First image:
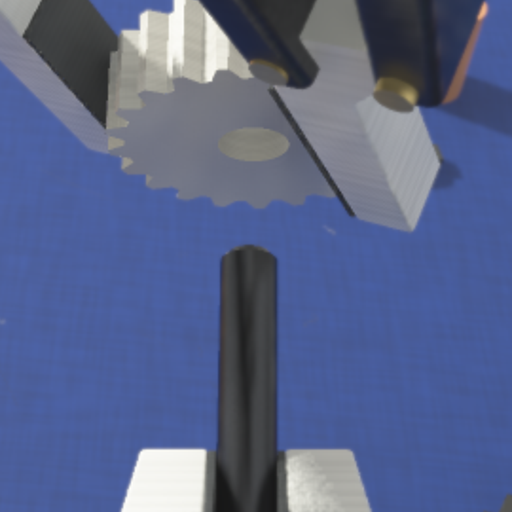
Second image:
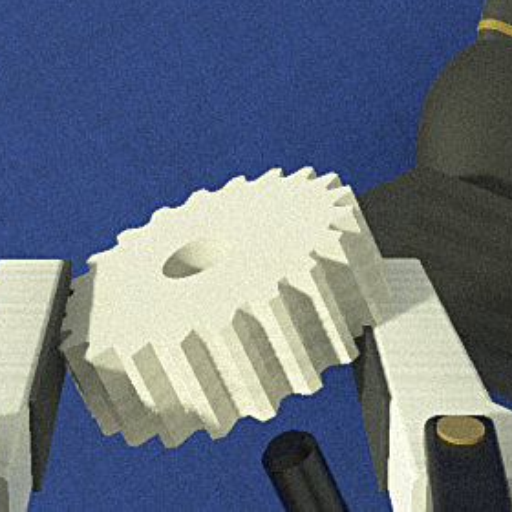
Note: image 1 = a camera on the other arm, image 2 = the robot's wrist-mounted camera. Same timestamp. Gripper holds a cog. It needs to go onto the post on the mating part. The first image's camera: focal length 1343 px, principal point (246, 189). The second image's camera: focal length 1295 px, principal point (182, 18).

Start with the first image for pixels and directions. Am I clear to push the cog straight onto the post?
Yes. It's lined up and straight, so slide it straight on.
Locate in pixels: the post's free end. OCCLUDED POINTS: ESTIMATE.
(249, 253)
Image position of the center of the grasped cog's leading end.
(253, 144)
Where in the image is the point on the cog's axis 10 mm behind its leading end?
(253, 83)
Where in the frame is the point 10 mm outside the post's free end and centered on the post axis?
(249, 187)
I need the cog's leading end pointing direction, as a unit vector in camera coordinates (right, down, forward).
[-0.01, 0.90, -0.44]
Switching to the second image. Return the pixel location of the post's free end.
(285, 443)
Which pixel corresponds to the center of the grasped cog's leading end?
(238, 337)
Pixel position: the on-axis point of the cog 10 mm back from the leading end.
(206, 271)
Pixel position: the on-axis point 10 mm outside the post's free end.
(254, 380)
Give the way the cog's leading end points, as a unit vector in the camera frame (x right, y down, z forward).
[0.41, 0.88, 0.23]
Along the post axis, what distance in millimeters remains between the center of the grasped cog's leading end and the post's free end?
16.5 mm
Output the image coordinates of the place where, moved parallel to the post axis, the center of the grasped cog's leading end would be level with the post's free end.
(288, 442)
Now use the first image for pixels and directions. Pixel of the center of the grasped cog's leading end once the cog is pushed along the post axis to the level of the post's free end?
(252, 252)
